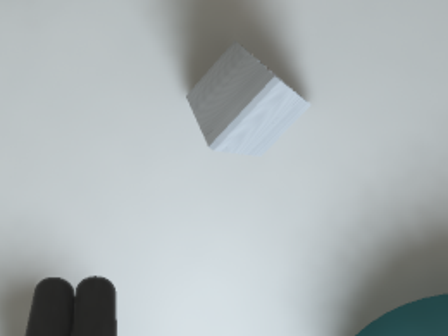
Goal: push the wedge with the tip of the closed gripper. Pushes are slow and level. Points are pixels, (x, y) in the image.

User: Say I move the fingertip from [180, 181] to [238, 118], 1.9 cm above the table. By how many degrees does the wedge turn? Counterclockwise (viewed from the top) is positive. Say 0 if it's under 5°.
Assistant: 0
